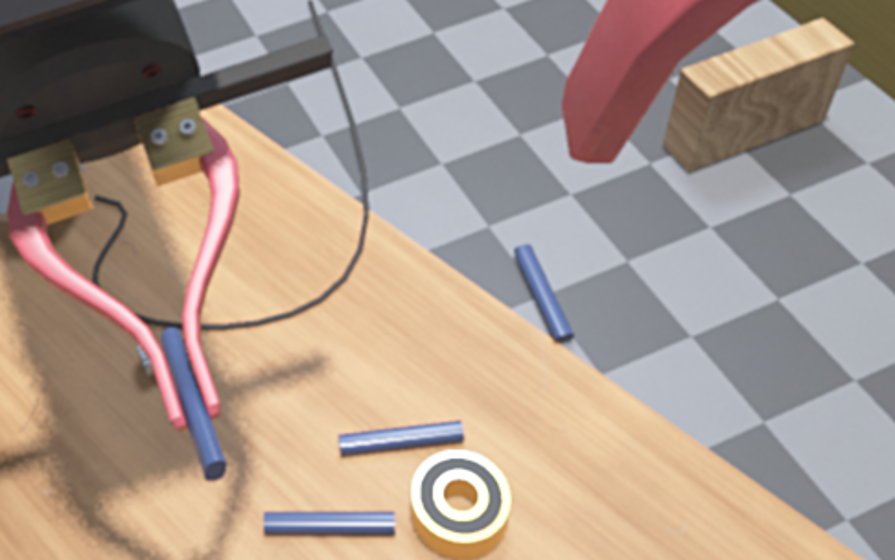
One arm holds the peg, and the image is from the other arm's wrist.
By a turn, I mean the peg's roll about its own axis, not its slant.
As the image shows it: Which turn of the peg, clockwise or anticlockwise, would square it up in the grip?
anticlockwise
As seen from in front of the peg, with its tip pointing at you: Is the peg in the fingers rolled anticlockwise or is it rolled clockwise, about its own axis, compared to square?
clockwise
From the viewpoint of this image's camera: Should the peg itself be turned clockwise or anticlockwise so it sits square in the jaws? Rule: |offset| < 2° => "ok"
anticlockwise
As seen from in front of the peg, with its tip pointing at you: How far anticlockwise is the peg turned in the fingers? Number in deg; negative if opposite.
-19
